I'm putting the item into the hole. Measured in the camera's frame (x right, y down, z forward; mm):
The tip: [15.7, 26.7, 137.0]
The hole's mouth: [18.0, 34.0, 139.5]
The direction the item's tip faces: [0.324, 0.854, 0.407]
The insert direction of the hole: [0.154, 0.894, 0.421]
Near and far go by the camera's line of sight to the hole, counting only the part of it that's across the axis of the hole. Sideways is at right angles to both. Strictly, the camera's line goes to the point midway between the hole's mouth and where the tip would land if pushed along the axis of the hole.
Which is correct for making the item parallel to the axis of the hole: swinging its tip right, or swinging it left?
Left
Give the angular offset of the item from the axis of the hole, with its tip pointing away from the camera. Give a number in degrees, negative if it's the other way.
1
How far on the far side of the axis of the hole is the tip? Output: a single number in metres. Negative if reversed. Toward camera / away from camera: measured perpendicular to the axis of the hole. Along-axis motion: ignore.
0.0008
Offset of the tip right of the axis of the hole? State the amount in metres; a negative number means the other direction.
-0.0011
